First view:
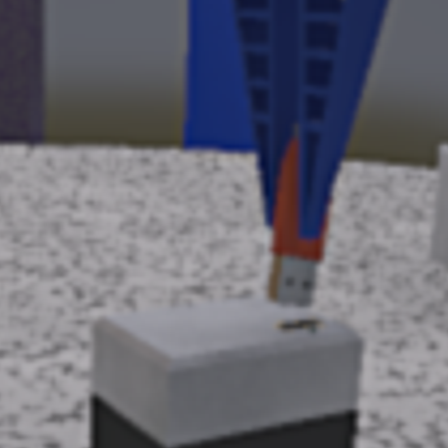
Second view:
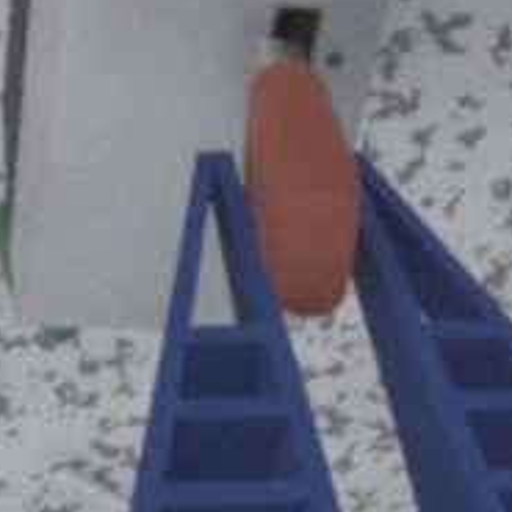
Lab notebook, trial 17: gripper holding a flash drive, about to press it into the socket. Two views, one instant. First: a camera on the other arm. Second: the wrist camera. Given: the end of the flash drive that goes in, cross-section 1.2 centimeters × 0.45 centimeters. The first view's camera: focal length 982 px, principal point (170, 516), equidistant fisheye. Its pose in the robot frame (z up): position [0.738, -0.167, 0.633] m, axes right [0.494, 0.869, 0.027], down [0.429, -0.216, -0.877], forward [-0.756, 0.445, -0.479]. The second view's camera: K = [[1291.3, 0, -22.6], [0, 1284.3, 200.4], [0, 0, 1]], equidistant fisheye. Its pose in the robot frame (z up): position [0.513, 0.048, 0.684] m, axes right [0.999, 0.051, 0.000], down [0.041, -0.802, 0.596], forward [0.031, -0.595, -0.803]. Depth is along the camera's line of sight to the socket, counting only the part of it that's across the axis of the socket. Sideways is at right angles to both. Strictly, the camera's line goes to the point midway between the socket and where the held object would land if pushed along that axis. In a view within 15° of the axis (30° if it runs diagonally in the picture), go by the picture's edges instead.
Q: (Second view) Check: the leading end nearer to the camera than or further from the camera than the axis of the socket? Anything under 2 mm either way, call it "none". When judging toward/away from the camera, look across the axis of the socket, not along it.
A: none
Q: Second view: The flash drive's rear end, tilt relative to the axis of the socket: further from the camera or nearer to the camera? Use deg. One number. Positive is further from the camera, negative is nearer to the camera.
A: -15
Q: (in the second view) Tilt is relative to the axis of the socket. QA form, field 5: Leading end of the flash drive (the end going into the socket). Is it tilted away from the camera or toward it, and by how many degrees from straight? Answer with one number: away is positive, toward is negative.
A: 15°
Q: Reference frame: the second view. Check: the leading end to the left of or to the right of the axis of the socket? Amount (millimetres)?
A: Left, 3.2 mm
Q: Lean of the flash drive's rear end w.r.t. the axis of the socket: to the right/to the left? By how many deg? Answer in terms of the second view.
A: Left, 1°
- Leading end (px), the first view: (288, 304)
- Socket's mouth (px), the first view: (300, 324)
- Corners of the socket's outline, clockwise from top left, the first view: (274, 324), (313, 319), (325, 324), (285, 330)
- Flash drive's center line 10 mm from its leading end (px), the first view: (295, 265)
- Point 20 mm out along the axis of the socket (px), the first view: (305, 246)
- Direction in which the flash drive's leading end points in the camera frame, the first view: [-0.14, 0.95, 0.27]
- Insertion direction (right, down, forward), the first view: [-0.03, 0.88, 0.48]
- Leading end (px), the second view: (273, 91)
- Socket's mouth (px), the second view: (290, 56)
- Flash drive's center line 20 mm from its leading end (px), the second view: (291, 158)
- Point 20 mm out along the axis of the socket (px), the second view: (330, 156)
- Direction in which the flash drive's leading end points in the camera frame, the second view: [0.13, -0.40, 0.91]
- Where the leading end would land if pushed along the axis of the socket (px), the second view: (265, 69)
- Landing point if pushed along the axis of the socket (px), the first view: (287, 322)
